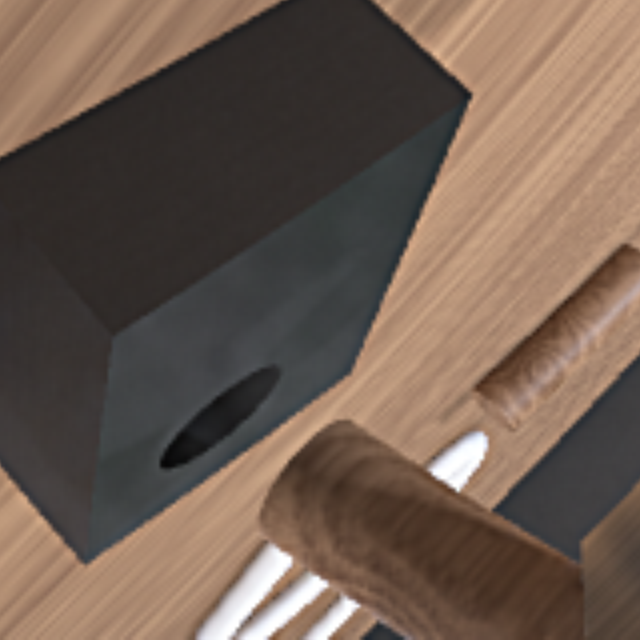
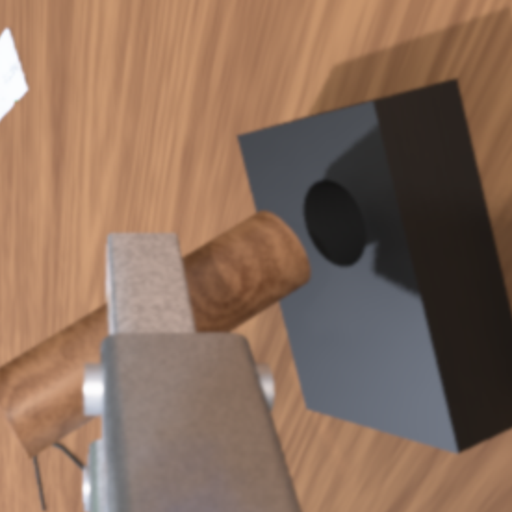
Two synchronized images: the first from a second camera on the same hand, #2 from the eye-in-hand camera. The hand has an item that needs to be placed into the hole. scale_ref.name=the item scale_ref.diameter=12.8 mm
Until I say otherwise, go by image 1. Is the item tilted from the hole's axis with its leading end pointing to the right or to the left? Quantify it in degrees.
Left, 10°

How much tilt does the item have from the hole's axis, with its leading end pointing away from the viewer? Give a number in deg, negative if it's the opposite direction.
11

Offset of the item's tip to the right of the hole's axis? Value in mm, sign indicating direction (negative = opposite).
1.7

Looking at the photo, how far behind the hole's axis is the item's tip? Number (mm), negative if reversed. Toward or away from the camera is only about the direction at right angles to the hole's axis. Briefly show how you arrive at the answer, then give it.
Image 1: leading end at (308, 479), hole at (221, 418)
Image 2: leading end at (281, 247), hole at (333, 223)
Let g be the gap along the axis, d the offset away from image 1's camera, and s the offset to the right in image 1
s ≈ 1.7 mm
In image 1 it looks 8.6 mm out along the axis: 0.97 g + 0.23 d = 8.6
In image 2 it looks 1.0 mm across the axis (down is positive): -0.98 d + 0.19 s = 1.0
Solving: g = 9.0 mm, d = -0.7 mm
=> -0.7
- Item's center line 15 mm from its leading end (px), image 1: (456, 579)
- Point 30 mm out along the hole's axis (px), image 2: (160, 280)
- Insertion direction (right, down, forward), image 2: [0.91, -0.27, 0.32]
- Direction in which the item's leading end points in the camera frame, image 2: [0.85, -0.49, 0.21]
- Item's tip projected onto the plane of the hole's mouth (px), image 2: (329, 231)
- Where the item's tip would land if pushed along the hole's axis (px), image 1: (235, 404)

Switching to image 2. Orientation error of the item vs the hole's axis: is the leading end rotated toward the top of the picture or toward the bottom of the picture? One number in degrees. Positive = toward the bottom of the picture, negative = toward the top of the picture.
-12

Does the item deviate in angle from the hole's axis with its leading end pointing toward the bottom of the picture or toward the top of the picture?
Up
